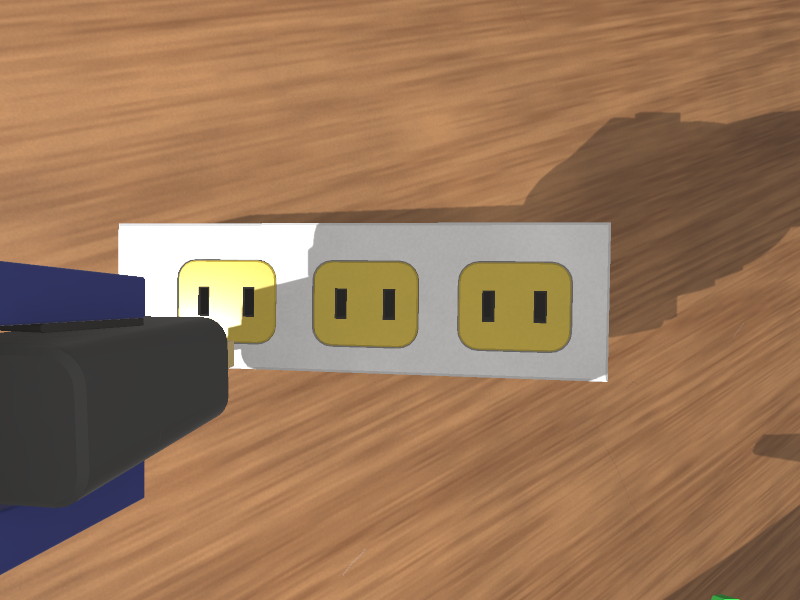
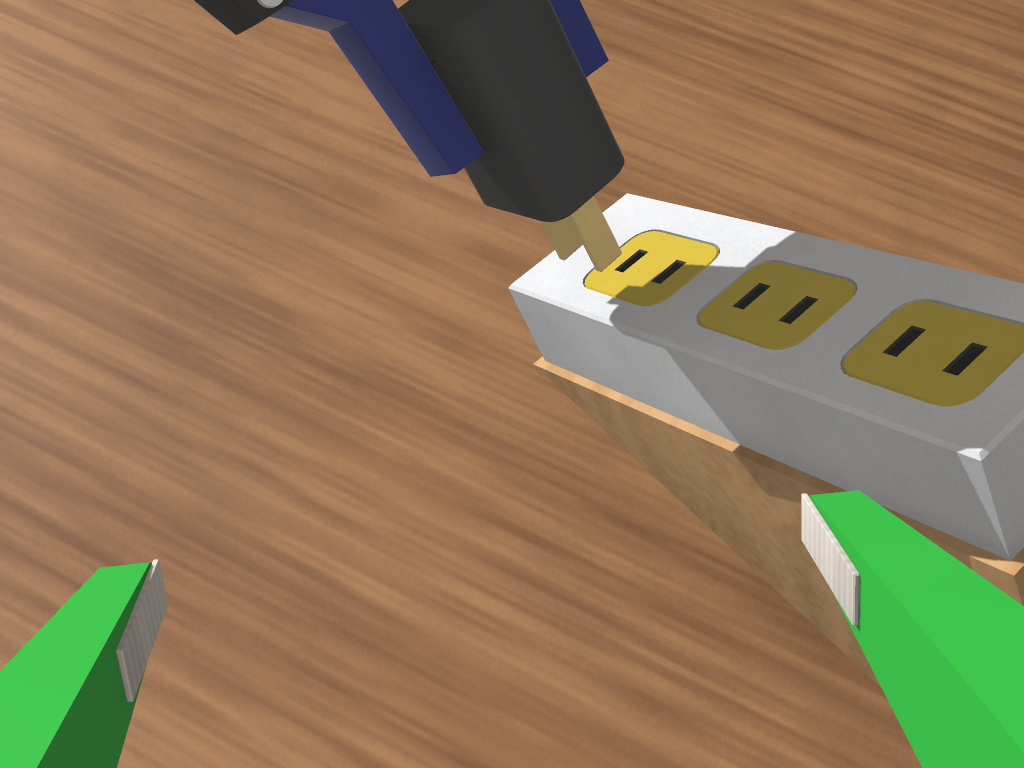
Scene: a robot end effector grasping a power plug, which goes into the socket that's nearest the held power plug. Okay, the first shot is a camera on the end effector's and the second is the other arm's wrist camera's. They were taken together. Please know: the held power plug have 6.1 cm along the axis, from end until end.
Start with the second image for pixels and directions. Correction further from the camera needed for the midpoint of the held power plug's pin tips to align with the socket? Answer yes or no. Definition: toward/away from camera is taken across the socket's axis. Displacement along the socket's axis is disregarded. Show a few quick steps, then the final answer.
The second image: tip at [591, 257], socket at [649, 266]
The first image: tip at [207, 352], socket at [225, 301]
Let g be the gap along the axis, d the offset away from the second image's camera, and s the offset to the right in the second image
s ≈ -10.4 mm
In the second image it looks 6.5 mm out along the axis: 0.87 g + 0.49 d + 0.01 s = 6.5
In the first image it looks 12.4 mm across the axis (down is positive): -0.53 d - 0.85 s = 12.4
Solving: g = 11.4 mm, d = -6.7 mm
So: yes
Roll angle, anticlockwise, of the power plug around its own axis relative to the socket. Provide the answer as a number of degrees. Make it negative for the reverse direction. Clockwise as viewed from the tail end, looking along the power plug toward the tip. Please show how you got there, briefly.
Across its tip, its midline runs from [580, 266] to [601, 248]
Matched to the socket, that would run from [580, 266] to [601, 248]
So it's rolled about 0°
So: 0
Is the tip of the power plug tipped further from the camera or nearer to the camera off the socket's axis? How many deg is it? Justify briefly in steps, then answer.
Tip at [591, 257]
50 mm back along its center line: [484, 48]
If it were straight, that would be at [492, 41]
The difference has a component of 2.6 px nearer to the camera
At about 1.68 px/mm, that's 2.6 / 1.68 = 1.5 mm
Its tail end leans asin(1.5 / 50) = 2° that way, so its tip points further from the camera
So: 2° further
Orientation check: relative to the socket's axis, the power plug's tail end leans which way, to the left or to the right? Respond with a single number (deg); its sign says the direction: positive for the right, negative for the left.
-2
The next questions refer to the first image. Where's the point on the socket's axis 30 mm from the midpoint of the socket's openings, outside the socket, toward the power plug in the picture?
[160, 304]
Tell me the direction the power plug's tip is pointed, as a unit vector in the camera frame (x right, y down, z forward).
[0.13, -0.06, 0.99]
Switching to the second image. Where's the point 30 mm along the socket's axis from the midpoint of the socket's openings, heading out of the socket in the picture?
[598, 147]
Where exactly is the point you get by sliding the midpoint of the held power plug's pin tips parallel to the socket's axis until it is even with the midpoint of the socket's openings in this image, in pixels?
[610, 300]
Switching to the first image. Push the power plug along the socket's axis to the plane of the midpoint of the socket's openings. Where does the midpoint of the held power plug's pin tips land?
[228, 347]
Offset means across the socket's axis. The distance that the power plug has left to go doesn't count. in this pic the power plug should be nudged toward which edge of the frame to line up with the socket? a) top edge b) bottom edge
a
